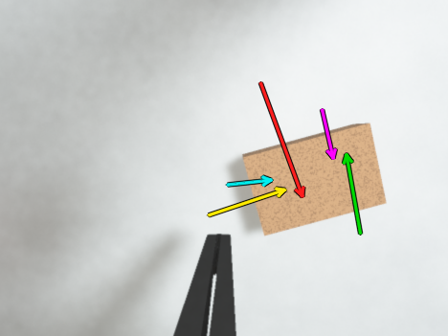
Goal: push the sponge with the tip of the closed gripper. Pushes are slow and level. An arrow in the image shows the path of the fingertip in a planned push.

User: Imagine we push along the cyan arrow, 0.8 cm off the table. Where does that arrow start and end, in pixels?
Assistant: From [228, 184] to [270, 180]

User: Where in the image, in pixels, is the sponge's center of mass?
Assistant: [310, 177]

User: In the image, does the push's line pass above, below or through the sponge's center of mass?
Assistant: Through it

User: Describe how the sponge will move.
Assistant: It slides along with almost no turn.
